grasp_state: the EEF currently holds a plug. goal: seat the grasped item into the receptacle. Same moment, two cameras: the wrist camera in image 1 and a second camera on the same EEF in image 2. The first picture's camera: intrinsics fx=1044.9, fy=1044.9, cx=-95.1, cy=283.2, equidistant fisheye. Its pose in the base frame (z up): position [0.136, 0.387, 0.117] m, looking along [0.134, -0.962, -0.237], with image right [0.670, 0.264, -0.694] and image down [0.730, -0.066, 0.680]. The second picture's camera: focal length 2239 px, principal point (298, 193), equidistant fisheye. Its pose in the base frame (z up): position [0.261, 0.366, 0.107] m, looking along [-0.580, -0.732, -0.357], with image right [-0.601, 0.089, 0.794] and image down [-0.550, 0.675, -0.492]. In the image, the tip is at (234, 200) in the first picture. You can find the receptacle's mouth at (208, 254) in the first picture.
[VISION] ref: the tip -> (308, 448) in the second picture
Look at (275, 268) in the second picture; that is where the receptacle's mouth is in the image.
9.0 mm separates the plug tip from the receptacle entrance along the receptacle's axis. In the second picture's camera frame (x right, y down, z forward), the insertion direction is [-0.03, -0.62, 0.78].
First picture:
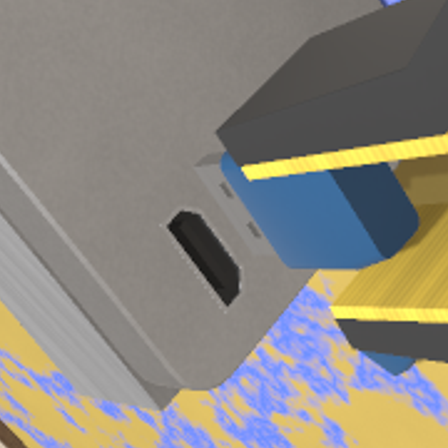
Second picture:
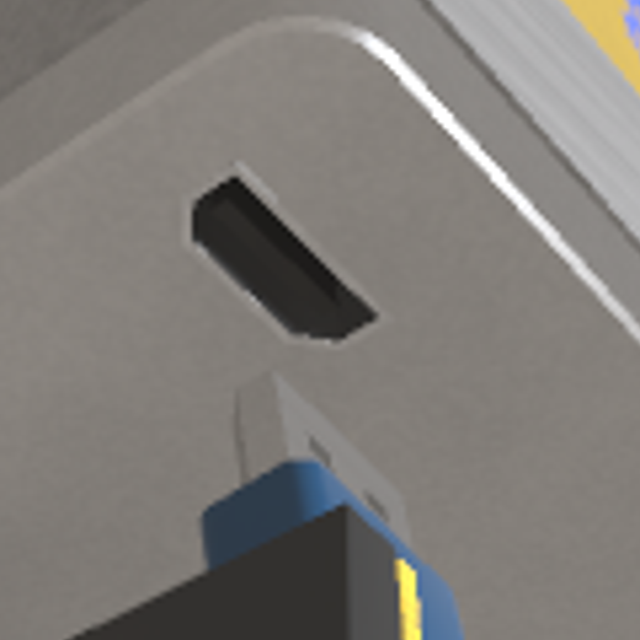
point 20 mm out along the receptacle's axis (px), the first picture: (304, 250)
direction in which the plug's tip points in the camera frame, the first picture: [-0.24, -0.03, 0.97]
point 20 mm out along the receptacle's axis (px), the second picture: (285, 504)
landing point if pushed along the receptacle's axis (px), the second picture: (303, 348)
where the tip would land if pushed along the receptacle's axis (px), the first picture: (194, 205)
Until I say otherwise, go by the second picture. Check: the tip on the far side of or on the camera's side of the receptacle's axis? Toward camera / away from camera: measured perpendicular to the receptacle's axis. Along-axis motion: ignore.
far side
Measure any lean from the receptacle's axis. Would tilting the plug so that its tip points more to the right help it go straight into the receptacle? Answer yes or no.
yes
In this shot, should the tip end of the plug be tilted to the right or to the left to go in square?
It should be tilted to the right.
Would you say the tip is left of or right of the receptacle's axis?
right
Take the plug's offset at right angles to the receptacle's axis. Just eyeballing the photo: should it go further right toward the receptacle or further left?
It should go further left.
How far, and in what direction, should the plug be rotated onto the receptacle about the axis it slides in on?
3 degrees counterclockwise
